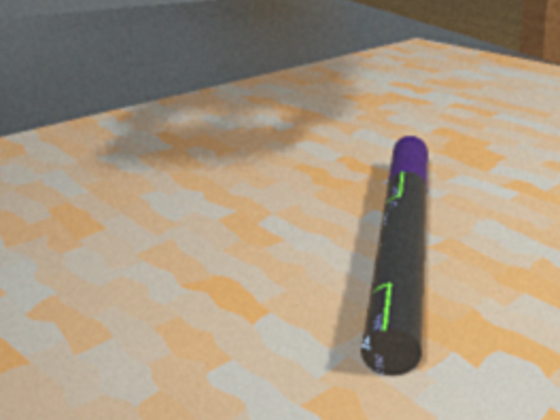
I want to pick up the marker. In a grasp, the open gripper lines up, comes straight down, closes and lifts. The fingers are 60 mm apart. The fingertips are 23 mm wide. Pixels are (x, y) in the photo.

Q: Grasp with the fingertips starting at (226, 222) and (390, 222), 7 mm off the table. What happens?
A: A finger hits the marker on the way in.
